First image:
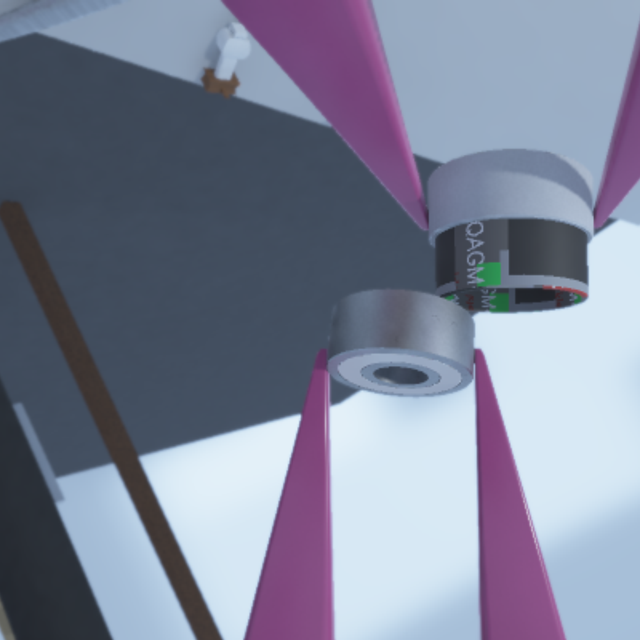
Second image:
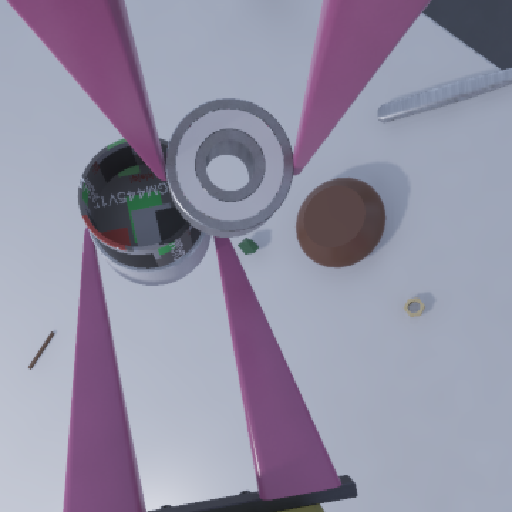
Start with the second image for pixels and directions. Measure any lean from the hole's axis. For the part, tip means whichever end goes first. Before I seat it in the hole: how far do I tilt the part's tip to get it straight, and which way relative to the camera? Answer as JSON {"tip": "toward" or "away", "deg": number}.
{"tip": "toward", "deg": 17}
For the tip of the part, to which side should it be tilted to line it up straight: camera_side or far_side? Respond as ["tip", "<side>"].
["tip", "camera_side"]
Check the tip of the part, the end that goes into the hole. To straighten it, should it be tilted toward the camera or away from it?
Toward the camera
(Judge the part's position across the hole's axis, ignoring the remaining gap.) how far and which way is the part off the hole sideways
28.4 mm right
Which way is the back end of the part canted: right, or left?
It's canted right.
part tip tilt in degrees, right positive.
-2
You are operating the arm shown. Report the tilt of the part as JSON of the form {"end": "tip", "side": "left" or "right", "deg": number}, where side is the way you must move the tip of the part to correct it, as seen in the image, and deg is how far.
{"end": "tip", "side": "right", "deg": 2}
